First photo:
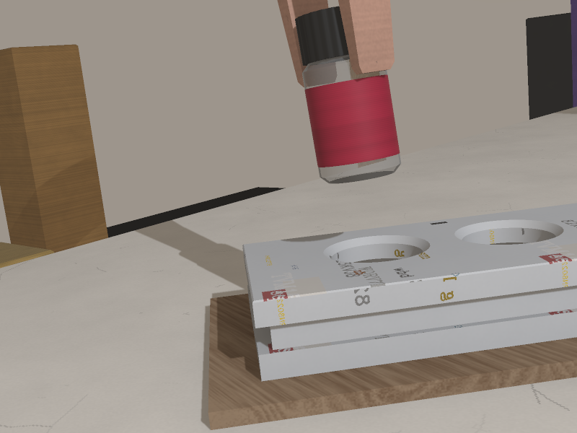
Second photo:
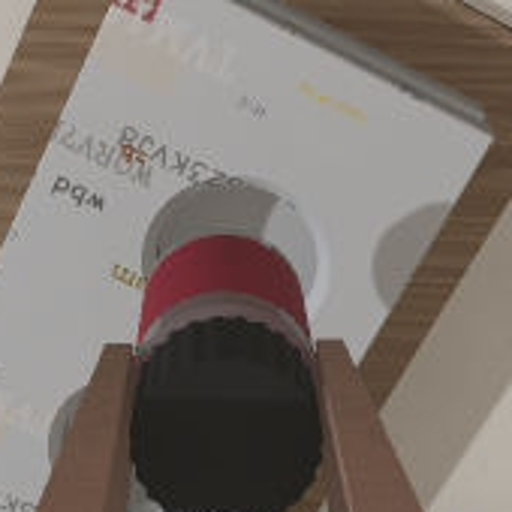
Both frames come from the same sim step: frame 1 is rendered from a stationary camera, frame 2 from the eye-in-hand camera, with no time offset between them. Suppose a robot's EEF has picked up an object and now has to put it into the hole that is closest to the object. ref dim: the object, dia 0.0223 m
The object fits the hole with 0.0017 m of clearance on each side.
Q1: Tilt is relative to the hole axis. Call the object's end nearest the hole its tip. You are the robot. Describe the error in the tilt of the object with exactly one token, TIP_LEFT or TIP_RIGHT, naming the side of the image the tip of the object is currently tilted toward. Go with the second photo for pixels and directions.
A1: TIP_LEFT
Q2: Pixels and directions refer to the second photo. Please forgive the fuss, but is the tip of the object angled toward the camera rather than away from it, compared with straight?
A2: No
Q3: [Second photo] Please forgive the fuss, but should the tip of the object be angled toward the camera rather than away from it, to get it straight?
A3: Yes
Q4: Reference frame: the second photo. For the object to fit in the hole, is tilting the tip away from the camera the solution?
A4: No
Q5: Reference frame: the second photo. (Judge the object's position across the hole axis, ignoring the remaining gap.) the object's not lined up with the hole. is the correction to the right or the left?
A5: to the right
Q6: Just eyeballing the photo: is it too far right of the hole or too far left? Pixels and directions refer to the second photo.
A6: It's too far left.
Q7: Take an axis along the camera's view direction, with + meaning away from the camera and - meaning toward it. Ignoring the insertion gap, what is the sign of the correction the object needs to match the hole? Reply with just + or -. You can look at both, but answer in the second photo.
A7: +
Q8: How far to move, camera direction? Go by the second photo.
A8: 3.1 mm away from the camera.
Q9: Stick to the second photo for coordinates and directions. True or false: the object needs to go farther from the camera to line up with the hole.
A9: True
